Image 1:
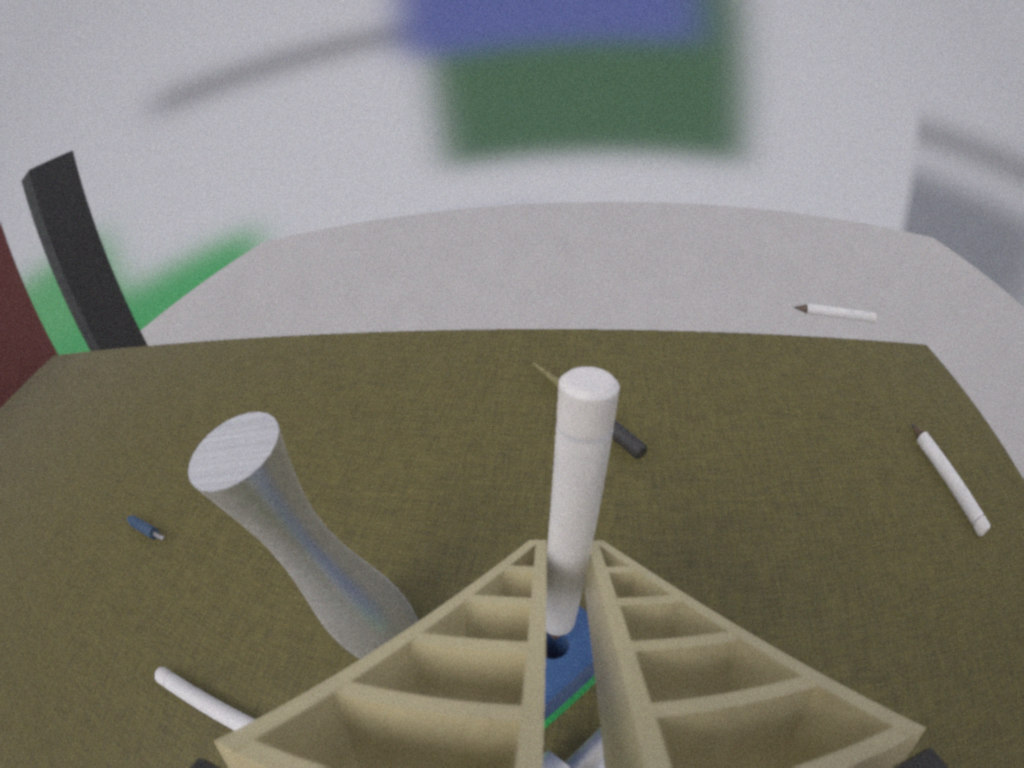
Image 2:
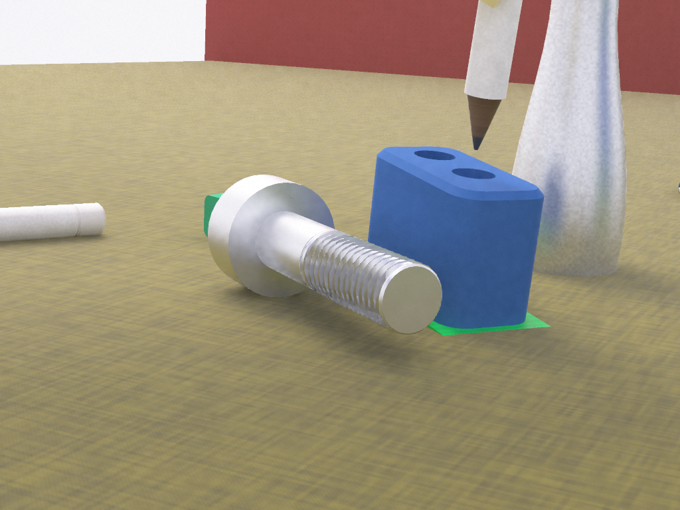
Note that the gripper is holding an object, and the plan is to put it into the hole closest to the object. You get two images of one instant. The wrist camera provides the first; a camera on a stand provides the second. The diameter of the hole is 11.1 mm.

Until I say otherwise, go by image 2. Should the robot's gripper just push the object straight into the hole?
Yes. It's lined up and straight, so slide it straight in.
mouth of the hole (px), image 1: (553, 644)
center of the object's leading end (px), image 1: (554, 638)
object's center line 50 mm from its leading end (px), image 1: (568, 553)
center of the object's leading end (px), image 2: (475, 149)
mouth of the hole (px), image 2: (473, 173)
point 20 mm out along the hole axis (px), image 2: (484, 94)
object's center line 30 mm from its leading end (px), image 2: (495, 28)
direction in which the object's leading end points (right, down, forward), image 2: [-0.12, 0.94, 0.32]
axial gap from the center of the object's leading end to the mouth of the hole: 6.1 mm
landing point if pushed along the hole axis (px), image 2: (472, 173)
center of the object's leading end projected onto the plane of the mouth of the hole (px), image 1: (553, 645)
